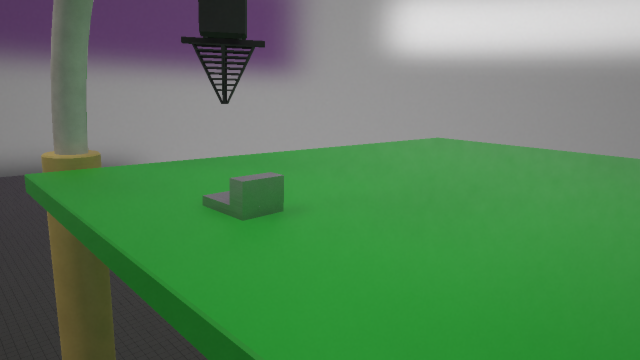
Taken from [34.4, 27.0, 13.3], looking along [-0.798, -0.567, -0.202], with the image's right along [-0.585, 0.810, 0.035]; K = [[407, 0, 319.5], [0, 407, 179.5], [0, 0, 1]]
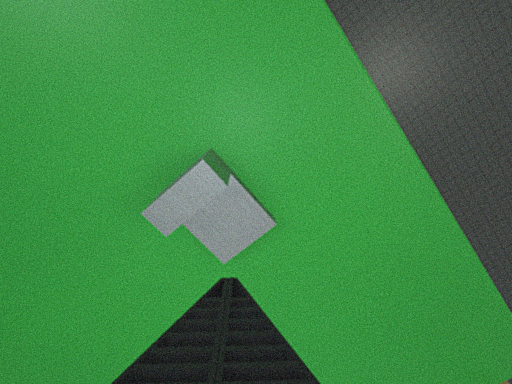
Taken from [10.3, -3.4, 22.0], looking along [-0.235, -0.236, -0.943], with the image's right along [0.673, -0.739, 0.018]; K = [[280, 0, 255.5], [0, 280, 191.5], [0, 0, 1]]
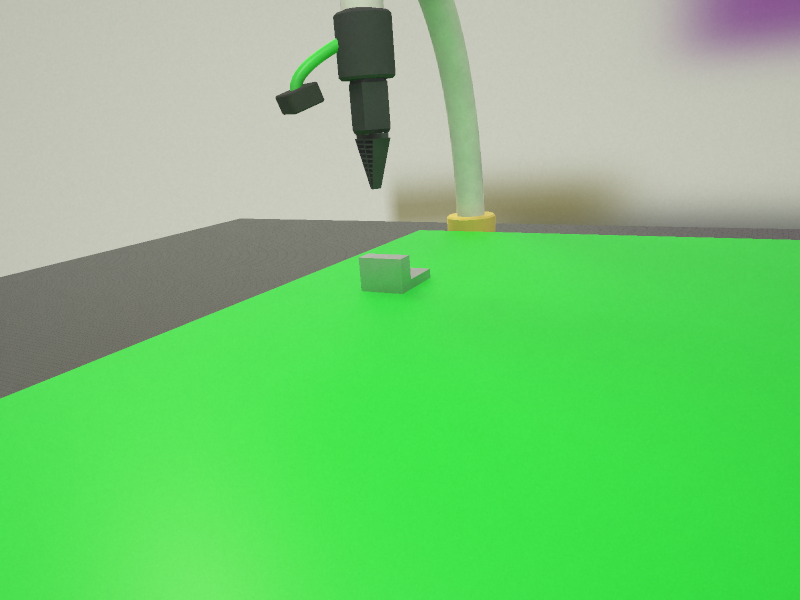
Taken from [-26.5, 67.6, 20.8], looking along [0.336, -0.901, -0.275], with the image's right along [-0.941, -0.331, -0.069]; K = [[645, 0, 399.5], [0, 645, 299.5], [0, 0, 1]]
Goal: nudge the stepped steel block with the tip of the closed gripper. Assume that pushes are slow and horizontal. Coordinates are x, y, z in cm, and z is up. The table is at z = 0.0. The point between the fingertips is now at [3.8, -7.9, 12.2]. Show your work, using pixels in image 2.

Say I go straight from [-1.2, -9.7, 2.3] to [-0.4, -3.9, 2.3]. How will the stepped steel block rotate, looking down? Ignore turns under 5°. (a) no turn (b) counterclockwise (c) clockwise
Center of mass: [206, 202]
Path: [214, 258] to [162, 208]
Looking along the push, its line passes 2.6 cm left of the center of mass.
Pushing on the left turns it clockwise.
Answer: c
